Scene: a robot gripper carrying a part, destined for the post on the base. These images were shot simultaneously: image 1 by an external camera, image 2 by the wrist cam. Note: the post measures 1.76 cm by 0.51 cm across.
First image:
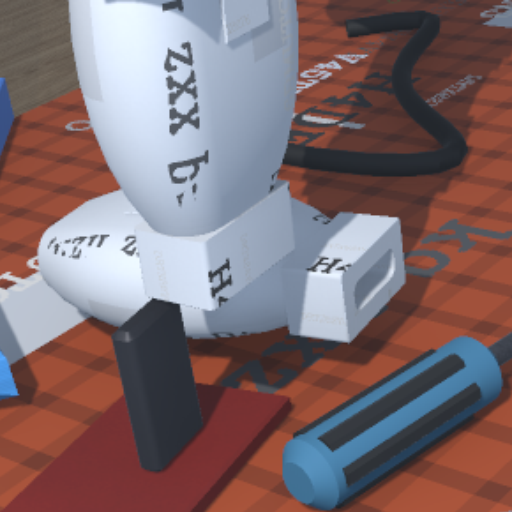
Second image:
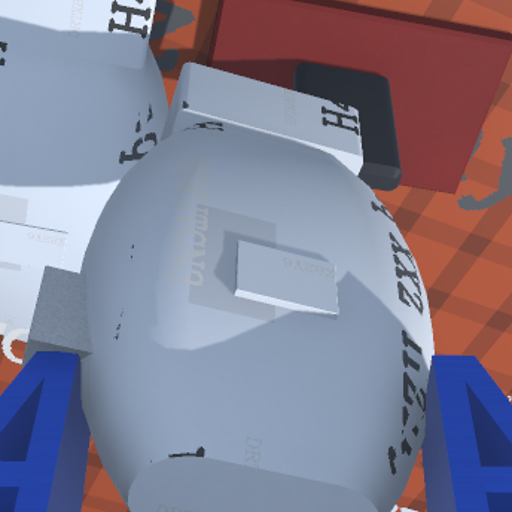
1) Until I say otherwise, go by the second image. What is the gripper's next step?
Swing the part's back end 2 degrees away from the viewer, pivoting on its leading end. Twist it 6 degrees anticlockwise, as seen from its back end. Move the part 14 mm to the right and 11 mm away from the viewer. Then guide it straight on.
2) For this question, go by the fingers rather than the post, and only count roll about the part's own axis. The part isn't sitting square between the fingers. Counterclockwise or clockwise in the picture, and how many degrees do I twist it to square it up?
Counterclockwise, 17°
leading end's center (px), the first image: (222, 271)
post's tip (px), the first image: (144, 311)
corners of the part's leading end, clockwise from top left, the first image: (142, 296), (230, 234), (298, 247), (213, 312)
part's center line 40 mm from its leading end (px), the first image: (193, 62)
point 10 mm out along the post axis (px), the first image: (133, 261)
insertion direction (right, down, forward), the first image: [0.11, 0.84, 0.53]
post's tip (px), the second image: (349, 176)
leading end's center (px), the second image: (258, 126)
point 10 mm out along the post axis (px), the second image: (352, 215)
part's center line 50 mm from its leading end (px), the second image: (256, 343)
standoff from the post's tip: 1 mm
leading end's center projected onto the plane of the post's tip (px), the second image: (258, 124)
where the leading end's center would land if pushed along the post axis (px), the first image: (222, 274)
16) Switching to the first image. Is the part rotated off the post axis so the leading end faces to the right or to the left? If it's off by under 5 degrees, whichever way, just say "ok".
ok
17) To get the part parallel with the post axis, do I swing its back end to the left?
yes
